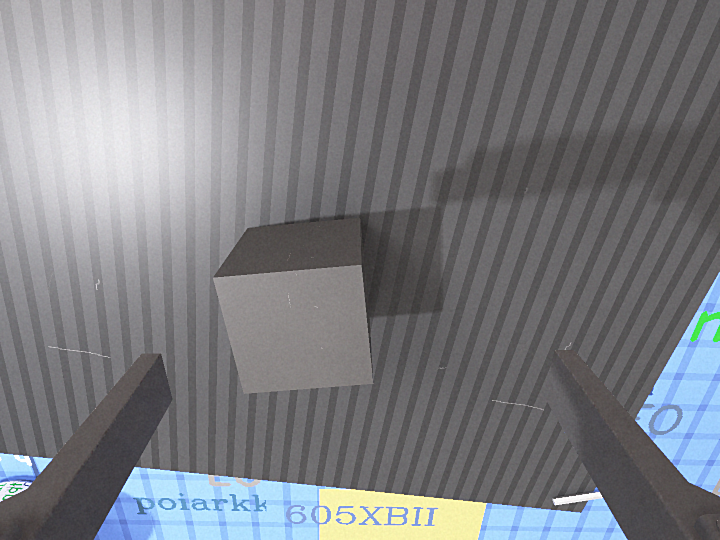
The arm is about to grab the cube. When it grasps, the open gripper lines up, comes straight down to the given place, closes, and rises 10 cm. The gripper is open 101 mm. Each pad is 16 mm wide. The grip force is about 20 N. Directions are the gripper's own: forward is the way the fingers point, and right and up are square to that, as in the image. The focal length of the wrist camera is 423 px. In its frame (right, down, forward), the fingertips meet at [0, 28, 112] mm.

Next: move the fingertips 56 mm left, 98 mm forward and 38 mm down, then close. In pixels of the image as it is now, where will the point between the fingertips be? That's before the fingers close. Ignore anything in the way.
[248, 311]

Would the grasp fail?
Yes

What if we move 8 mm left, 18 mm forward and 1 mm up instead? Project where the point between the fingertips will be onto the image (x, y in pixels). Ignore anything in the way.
[332, 335]

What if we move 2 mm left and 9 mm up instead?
[348, 349]

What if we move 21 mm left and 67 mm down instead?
[296, 537]

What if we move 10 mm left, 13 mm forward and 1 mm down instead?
[323, 348]
